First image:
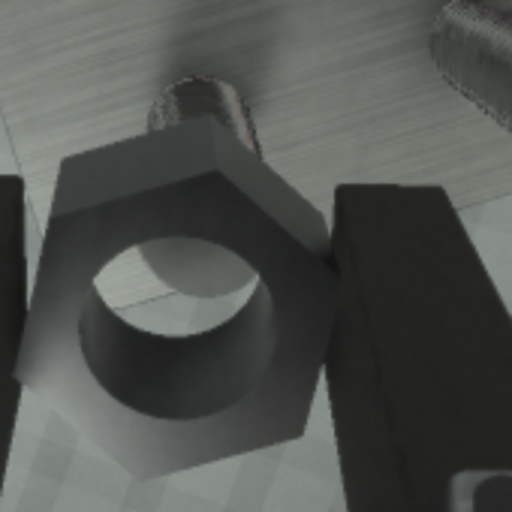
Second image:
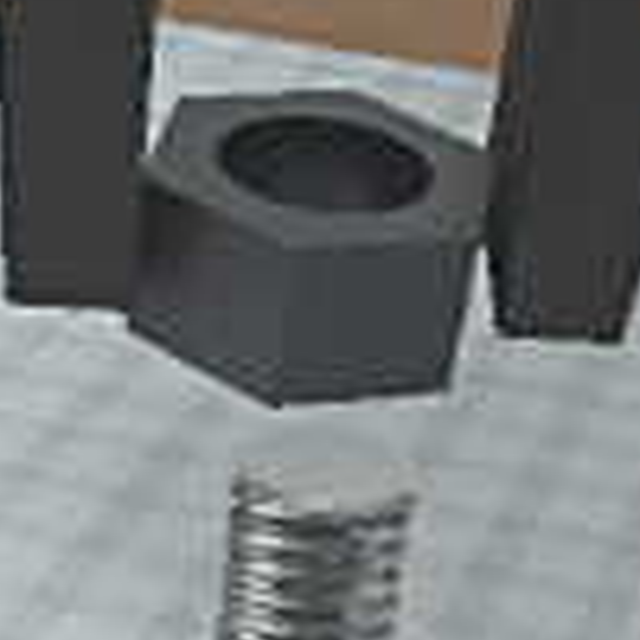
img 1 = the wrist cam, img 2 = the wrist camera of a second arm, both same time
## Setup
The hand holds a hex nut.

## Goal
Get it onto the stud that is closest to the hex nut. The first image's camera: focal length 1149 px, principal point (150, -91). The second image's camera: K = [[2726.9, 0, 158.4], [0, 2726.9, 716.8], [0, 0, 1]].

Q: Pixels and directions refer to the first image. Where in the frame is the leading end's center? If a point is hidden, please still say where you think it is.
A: (175, 255)

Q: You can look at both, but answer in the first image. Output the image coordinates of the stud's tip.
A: (205, 229)

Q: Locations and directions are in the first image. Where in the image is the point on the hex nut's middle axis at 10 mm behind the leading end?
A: (177, 308)

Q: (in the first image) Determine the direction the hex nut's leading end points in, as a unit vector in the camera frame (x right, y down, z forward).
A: [0.01, -0.17, 0.99]

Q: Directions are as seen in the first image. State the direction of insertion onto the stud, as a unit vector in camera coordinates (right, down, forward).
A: [0.03, -0.04, 1.00]

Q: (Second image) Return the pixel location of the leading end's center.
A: (300, 320)

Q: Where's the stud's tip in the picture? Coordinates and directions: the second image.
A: (325, 464)

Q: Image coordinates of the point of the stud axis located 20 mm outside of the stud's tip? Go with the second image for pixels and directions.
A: (352, 228)

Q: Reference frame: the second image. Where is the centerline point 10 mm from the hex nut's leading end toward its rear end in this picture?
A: (317, 206)

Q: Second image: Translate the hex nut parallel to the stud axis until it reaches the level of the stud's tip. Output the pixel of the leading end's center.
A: (286, 456)

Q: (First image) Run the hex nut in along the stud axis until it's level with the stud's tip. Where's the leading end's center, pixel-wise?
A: (176, 218)

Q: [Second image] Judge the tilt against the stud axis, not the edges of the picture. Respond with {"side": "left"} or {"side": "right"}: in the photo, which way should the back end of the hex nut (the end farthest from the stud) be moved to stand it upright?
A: {"side": "left"}

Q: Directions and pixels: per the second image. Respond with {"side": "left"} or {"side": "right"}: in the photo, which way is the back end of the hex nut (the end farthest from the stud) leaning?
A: {"side": "right"}

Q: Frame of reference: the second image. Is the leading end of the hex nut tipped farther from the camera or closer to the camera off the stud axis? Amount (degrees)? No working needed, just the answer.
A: Farther, 7.3°

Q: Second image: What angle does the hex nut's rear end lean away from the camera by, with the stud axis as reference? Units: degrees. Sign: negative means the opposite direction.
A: -7.3

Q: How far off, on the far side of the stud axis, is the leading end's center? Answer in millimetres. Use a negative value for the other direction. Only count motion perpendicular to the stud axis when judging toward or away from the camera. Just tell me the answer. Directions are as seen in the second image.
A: 0.8

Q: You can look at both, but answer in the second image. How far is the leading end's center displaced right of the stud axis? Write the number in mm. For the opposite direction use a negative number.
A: -3.2

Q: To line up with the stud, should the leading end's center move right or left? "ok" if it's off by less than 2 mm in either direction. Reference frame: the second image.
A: Right

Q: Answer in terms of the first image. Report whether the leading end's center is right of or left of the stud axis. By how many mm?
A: Left, 3.1 mm

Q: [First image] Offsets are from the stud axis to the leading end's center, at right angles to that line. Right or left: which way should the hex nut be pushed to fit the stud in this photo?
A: It should be pushed to the right.

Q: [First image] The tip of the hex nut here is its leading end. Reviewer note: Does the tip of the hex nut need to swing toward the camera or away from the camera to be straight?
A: The tip needs to swing 7.6° away from the camera.

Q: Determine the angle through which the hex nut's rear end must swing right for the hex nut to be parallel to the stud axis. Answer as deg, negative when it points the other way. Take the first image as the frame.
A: -1.1
